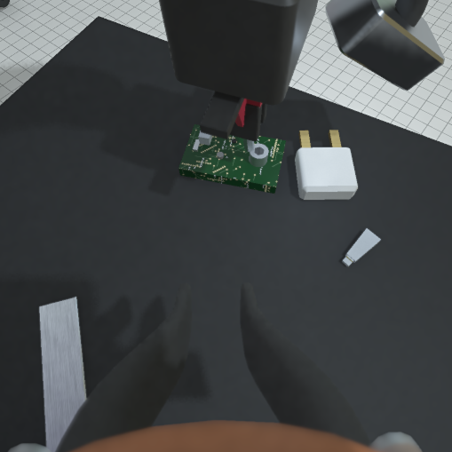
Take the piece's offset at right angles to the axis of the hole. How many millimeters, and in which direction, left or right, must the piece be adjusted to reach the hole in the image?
7 mm, right
